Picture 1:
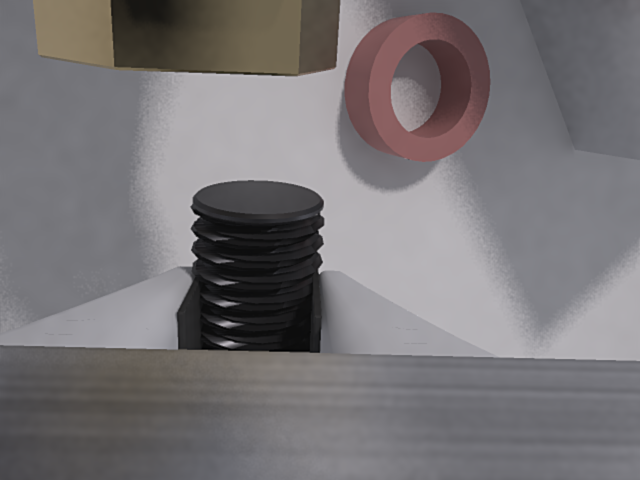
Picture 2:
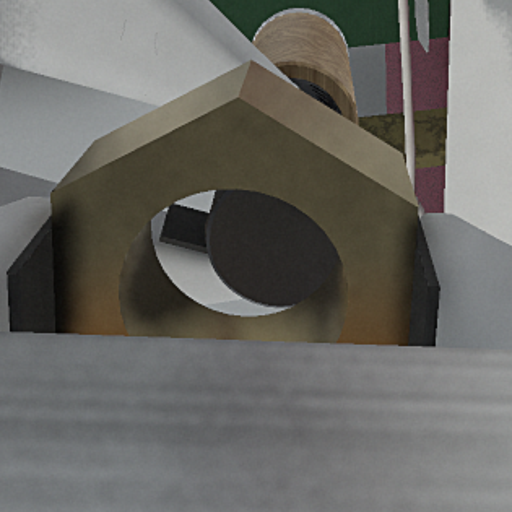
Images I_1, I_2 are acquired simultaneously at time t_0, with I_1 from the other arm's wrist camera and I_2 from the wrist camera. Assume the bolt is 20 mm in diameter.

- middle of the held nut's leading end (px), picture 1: (197, 63)
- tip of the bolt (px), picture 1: (259, 195)
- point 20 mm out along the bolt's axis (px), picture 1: (262, 52)
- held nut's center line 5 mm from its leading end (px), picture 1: (197, 21)
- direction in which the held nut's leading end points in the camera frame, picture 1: [-0.05, 0.94, 0.33]
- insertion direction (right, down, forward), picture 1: [-0.05, 0.94, 0.33]
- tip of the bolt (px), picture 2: (280, 242)
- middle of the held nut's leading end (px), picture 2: (247, 228)
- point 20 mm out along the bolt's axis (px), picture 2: (272, 311)
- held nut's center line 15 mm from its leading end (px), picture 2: (235, 288)
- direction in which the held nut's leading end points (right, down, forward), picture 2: [-0.02, -0.27, 0.96]
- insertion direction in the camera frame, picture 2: [-0.02, -0.27, 0.96]
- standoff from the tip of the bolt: 18.4 mm
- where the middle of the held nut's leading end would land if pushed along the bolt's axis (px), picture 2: (258, 175)
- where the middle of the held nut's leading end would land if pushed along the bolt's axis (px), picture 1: (199, 202)

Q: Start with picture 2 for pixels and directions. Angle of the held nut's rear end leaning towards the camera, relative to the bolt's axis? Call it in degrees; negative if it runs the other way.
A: 0

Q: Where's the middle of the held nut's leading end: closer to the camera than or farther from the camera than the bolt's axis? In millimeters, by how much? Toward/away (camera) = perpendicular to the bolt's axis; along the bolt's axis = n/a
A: closer, 8.5 mm

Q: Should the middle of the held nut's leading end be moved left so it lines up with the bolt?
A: no

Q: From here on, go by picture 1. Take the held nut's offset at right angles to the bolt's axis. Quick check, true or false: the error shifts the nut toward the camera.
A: True

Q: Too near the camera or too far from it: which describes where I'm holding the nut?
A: Too near the camera.
